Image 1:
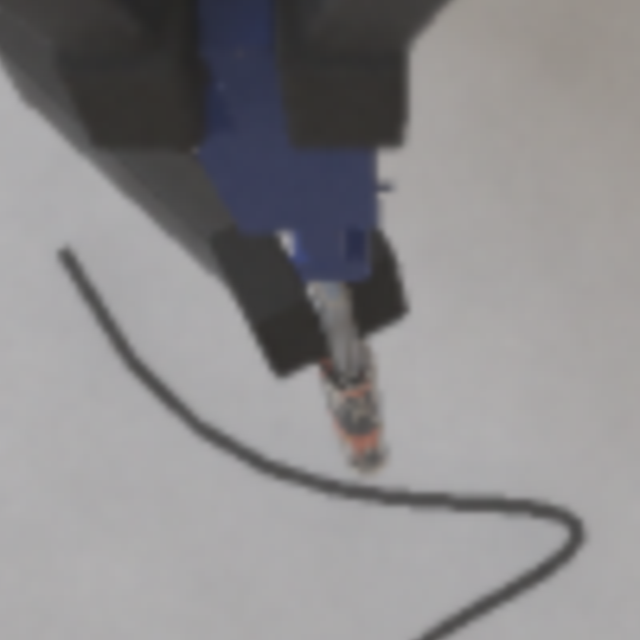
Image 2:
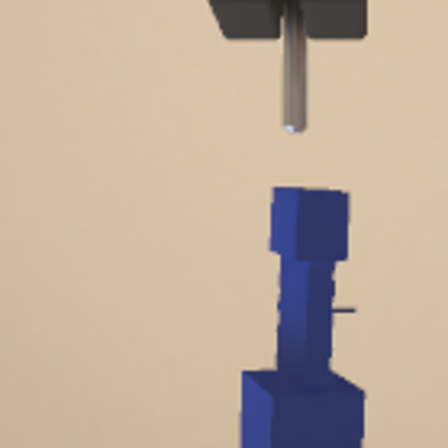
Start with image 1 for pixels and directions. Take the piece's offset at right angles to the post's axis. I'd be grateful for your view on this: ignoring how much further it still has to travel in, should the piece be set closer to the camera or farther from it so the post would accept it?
closer
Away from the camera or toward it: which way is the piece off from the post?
away
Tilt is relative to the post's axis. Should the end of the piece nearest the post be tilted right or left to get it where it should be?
left
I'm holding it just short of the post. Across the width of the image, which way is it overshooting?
To the right.
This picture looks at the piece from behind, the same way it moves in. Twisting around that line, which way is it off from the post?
Clockwise.
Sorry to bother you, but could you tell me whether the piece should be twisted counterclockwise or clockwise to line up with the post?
Counterclockwise
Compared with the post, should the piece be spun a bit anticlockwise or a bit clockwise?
anticlockwise
